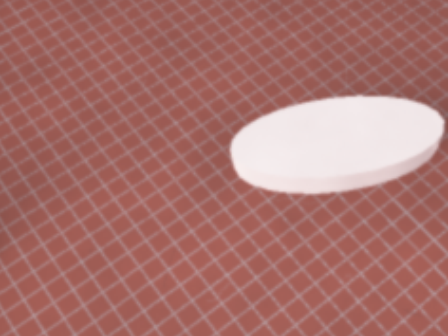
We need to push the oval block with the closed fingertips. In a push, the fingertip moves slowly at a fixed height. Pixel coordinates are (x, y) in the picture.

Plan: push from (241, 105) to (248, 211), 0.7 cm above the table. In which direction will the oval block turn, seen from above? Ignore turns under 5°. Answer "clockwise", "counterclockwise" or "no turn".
counterclockwise
